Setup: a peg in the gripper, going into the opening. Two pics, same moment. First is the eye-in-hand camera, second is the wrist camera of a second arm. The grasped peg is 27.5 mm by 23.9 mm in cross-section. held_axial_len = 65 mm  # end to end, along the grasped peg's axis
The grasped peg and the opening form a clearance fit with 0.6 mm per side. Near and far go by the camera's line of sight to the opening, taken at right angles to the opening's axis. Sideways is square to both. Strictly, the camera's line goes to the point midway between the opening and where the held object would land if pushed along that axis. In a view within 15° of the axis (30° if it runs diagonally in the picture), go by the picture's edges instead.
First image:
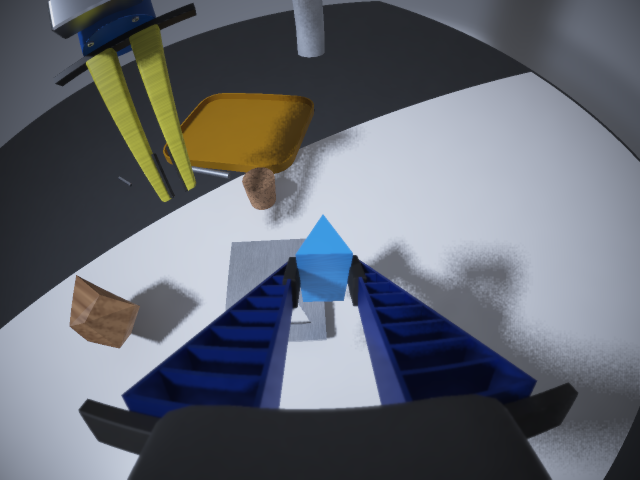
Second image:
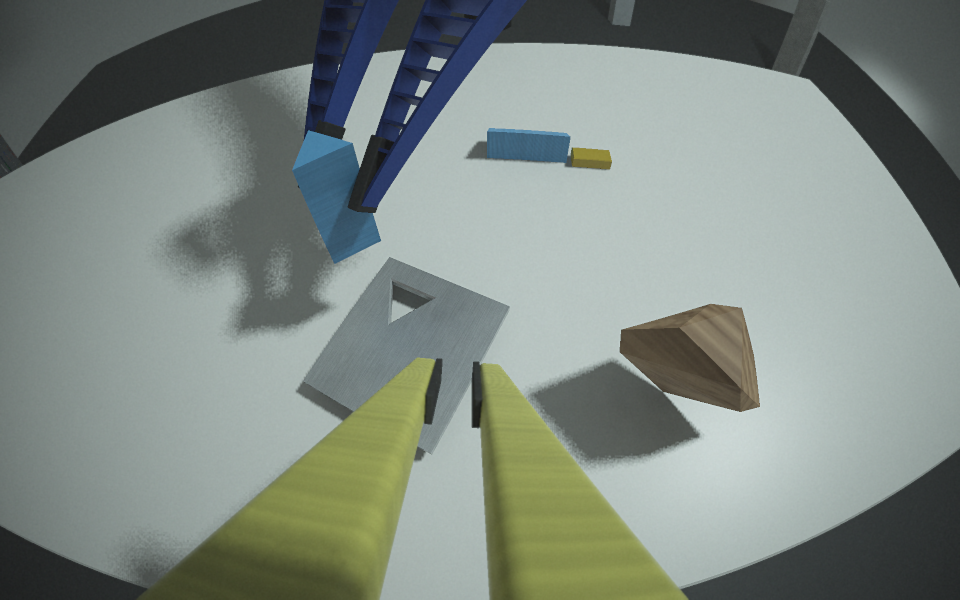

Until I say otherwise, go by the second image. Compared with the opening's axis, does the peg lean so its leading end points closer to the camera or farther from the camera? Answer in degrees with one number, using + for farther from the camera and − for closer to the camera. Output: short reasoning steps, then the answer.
If it were straight, the peg would be seen about 43° from end-on
It's seen about 43° from end-on
Its rear end leans 43 - 43 = 0°
Answer: 0
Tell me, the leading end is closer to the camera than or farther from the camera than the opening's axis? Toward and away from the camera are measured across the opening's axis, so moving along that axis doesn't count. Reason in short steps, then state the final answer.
The second image: leading end at (352, 242), opening at (404, 299)
The first image: leading end at (323, 290), opening at (293, 313)
Let g be the gap along the axis, d the offset away from the second image's camera, and s the offset to the right in the second image
s ≈ -16.9 mm
In the second image it looks 37.5 mm out along the axis: 0.55 g + 0.84 d + 0.05 s = 37.5
In the first image it looks 9.4 mm out along the axis: 0.32 g - 0.77 d - 0.55 s = 9.4
Solving: g = 42.8 mm, d = 17.6 mm
Answer: farther
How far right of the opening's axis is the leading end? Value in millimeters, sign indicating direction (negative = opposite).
-16.9
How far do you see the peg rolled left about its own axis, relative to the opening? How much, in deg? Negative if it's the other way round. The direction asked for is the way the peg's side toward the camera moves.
2
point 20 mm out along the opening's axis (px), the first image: (290, 305)
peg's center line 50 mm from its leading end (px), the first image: (323, 255)
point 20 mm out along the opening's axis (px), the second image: (398, 281)
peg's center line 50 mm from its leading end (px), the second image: (326, 173)
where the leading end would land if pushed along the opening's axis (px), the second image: (370, 286)
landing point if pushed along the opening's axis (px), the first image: (322, 310)
